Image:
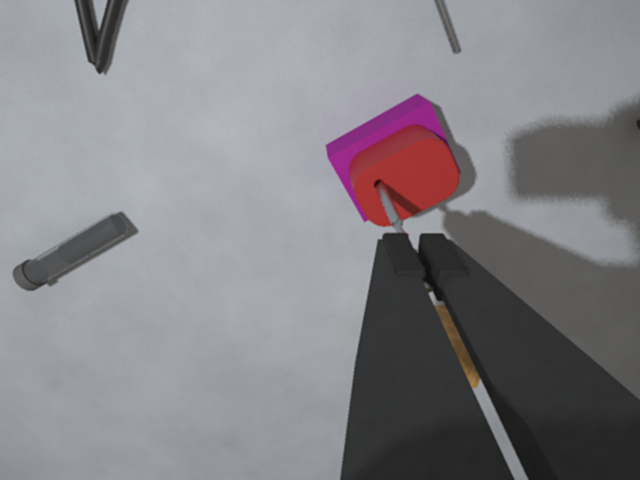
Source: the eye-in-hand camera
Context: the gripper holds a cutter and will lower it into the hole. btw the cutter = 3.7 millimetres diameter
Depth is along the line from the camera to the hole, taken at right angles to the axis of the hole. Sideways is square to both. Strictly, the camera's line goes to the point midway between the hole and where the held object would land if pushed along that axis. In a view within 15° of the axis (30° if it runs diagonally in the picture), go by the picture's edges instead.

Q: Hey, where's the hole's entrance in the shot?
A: (379, 184)

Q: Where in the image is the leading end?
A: (380, 187)

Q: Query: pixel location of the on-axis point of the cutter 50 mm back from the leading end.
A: (414, 259)

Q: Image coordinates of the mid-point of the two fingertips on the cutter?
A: (411, 245)

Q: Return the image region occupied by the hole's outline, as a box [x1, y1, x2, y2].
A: [374, 179, 384, 189]

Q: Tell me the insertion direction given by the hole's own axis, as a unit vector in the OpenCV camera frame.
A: [-0.03, -0.44, 0.90]

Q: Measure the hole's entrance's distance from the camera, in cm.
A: 17.7 cm

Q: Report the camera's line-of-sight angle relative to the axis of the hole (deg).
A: 21°

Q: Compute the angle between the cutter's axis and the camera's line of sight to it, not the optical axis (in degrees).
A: 26°

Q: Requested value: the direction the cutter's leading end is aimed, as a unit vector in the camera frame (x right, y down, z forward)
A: [-0.07, -0.50, 0.86]

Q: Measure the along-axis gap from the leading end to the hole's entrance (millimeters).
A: 4 mm

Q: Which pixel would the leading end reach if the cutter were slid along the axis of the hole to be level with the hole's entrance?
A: (379, 184)

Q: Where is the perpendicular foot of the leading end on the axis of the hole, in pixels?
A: (380, 187)

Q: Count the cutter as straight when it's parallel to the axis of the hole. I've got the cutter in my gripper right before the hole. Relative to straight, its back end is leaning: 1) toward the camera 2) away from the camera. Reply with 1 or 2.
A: 2

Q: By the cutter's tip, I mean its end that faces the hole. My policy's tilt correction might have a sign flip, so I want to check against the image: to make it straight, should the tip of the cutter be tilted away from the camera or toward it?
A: The tip should be tilted away from the camera.

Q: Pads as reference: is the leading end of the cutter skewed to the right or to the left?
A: left

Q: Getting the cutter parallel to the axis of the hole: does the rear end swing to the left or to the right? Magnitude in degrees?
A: 0°
